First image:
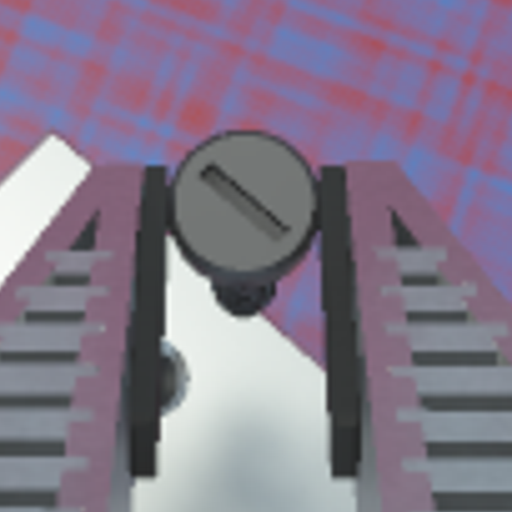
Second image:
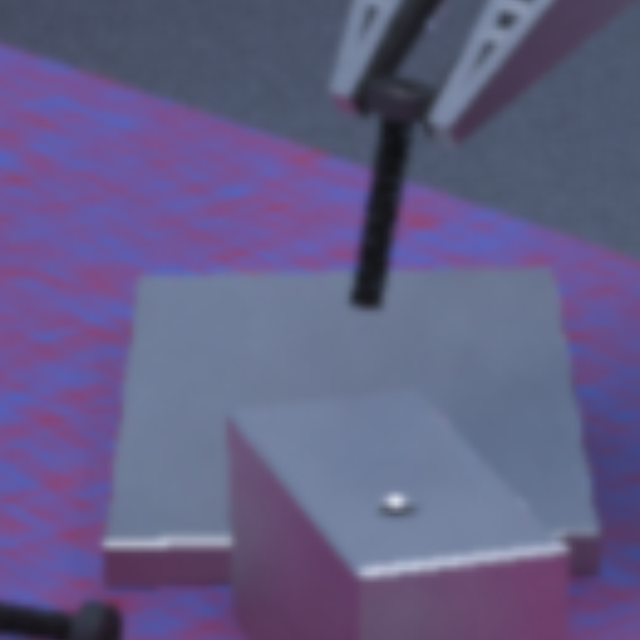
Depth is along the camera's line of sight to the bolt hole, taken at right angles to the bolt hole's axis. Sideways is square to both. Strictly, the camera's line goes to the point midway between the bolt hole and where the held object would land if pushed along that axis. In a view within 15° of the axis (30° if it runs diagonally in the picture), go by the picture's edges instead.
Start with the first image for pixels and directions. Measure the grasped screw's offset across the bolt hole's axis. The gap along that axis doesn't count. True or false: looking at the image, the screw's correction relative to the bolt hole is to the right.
False

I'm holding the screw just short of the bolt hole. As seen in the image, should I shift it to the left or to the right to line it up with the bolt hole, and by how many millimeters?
To the left, 4.3 mm

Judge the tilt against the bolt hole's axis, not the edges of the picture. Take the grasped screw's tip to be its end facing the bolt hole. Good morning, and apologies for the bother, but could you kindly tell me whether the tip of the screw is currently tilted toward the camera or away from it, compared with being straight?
Away

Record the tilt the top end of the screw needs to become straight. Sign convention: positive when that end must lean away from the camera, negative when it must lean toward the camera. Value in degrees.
10.2°

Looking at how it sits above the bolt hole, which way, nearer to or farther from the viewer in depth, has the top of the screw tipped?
Toward the viewer

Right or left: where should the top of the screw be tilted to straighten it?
right

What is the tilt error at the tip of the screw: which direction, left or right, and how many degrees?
Right, 4.5°
